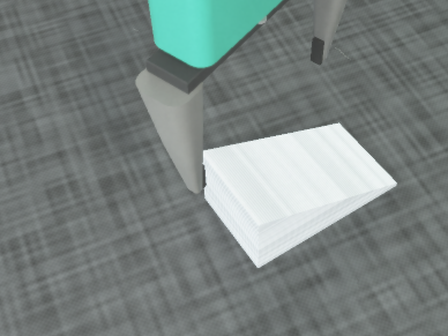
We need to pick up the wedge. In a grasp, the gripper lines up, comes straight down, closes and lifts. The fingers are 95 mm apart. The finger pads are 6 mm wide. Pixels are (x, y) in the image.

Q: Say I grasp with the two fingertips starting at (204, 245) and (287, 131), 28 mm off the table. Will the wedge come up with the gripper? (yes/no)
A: no
